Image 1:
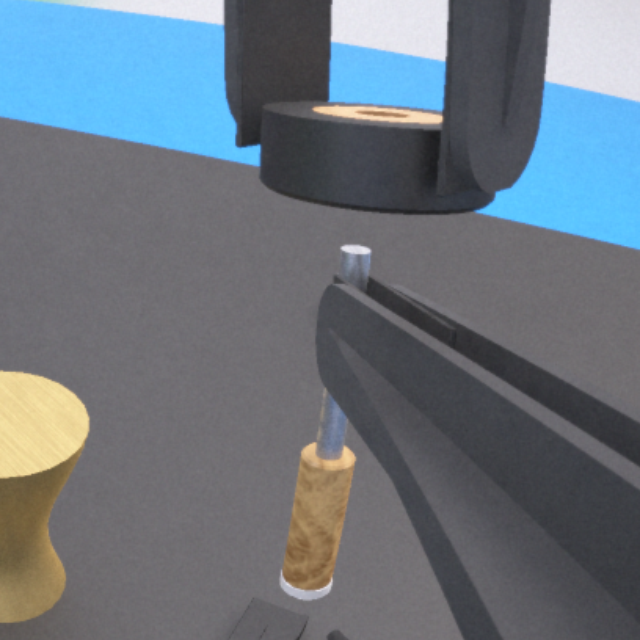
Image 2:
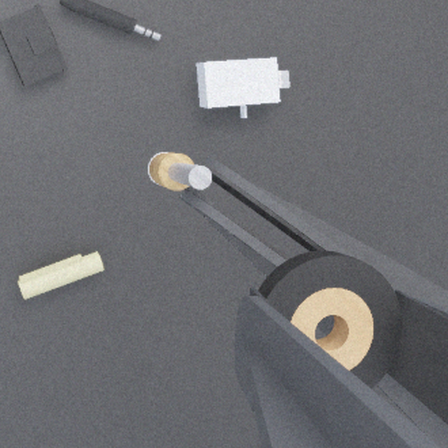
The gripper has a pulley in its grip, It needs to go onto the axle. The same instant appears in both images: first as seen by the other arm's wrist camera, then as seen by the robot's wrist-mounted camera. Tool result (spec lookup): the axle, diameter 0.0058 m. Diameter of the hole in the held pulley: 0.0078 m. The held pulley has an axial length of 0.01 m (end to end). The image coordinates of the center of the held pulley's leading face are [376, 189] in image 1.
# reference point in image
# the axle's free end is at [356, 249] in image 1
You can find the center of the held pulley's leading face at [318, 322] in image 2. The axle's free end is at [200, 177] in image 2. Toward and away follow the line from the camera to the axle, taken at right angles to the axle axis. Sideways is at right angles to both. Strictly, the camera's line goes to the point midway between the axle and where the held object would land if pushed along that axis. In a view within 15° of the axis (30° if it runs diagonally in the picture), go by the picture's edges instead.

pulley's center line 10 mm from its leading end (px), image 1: [382, 117]
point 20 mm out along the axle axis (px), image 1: [365, 144]
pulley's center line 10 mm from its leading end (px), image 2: [331, 332]
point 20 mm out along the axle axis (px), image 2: [215, 181]
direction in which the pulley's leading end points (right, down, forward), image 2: [0.03, -0.10, 0.99]
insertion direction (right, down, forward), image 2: [0.00, -0.12, 0.99]
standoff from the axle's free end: 20.2 mm
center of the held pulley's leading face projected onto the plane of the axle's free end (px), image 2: [294, 304]
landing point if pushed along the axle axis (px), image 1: [361, 327]

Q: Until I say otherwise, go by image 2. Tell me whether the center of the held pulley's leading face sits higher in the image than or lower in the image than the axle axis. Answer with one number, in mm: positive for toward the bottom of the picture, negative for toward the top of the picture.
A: +31.7

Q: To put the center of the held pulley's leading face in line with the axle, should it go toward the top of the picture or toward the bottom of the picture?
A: up

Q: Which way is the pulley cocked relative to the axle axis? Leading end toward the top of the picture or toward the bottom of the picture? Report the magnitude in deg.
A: 1° down

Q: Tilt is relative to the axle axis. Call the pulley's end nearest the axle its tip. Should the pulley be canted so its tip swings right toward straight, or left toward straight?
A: Left

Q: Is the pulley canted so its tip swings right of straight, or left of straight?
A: Right

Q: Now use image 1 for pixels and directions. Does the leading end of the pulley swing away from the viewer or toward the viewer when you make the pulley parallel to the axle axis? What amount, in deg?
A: 2° away

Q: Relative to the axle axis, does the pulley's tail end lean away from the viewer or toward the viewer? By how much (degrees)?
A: 2° away
